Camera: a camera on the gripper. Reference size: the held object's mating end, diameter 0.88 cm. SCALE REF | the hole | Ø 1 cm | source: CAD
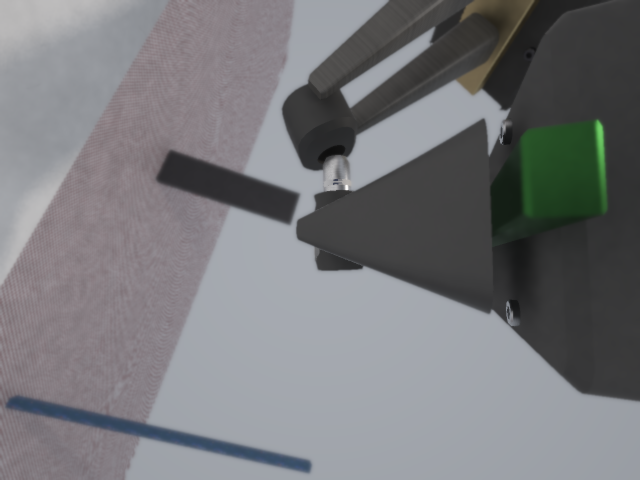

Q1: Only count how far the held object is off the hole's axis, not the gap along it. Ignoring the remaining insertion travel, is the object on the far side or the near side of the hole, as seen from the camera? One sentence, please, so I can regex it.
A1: It is on the near side.

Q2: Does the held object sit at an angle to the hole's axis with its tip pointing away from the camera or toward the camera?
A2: Toward

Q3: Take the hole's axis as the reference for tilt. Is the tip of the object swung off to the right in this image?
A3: Yes.

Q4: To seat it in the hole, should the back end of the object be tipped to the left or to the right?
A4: right

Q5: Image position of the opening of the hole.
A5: (331, 154)

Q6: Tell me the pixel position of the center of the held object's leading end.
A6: (336, 158)

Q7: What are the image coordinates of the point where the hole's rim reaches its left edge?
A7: (318, 161)

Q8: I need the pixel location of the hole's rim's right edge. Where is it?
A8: (345, 147)

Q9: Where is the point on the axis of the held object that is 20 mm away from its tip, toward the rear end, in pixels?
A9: (338, 221)

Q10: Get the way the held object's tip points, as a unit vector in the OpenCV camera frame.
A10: [-0.03, -1.00, 0.05]

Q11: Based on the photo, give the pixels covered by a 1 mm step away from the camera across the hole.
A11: 1.4

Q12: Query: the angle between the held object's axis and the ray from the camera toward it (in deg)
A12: 72

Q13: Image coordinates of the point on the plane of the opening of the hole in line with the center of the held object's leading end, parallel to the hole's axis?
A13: (331, 147)

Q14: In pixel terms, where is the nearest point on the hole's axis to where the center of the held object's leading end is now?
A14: (336, 165)
